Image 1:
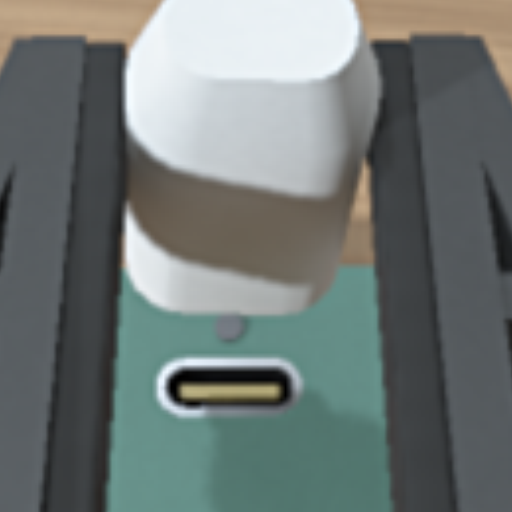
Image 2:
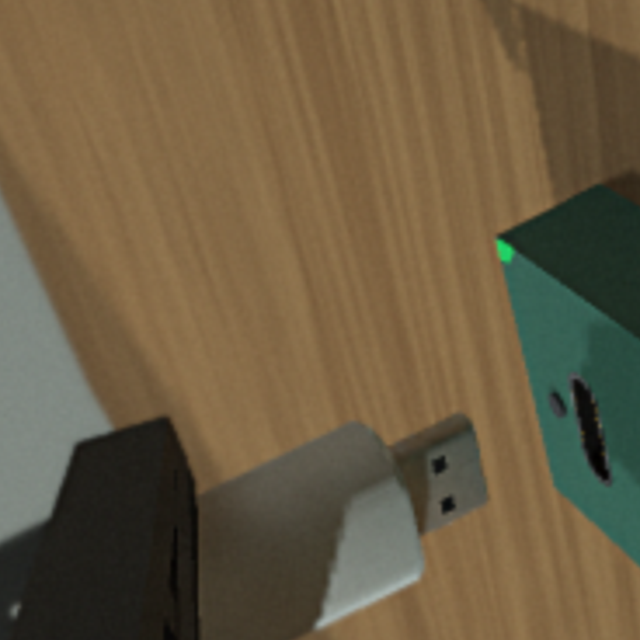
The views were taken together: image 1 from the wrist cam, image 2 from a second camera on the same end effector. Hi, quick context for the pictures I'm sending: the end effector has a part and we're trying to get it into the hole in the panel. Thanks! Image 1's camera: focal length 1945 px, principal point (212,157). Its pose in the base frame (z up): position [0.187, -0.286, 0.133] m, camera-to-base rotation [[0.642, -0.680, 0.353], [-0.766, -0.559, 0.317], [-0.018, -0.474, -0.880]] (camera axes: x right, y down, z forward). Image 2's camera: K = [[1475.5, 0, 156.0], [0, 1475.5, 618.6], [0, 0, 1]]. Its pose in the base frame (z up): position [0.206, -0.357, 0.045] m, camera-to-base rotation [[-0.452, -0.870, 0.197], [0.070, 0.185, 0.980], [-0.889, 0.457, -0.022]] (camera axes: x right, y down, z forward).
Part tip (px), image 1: (226,296)
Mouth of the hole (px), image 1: (229,387)
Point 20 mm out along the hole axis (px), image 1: (225,262)
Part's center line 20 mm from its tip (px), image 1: (243,163)
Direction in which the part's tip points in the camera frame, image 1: [-0.04, 0.44, 0.90]
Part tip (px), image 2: (475,458)
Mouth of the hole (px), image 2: (590,430)
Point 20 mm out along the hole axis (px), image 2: (344,557)
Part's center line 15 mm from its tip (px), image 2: (294,545)
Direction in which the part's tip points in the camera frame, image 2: [0.90, -0.44, 0.09]
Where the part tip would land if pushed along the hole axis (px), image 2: (567,410)
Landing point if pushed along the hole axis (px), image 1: (228,342)

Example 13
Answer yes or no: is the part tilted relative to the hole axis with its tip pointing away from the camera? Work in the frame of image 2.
Yes

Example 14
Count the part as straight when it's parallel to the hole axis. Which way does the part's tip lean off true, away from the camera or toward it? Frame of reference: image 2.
Away

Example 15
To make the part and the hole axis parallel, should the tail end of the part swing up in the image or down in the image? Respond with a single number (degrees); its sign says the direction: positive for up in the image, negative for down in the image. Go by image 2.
-1

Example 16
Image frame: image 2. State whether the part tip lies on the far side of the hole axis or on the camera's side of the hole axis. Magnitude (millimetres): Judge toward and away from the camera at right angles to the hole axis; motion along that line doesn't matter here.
3 mm to the far side

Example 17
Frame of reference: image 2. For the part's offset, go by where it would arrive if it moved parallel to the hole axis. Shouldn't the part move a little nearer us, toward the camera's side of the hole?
Yes

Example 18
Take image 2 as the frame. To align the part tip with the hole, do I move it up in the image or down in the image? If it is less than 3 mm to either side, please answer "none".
none

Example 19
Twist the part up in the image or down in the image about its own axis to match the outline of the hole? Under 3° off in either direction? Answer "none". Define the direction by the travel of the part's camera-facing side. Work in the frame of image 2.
none

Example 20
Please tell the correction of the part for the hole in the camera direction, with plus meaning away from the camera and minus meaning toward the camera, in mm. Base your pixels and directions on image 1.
-3 mm

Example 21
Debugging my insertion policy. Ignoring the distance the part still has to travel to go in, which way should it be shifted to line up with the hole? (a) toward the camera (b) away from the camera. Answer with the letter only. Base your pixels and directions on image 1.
a
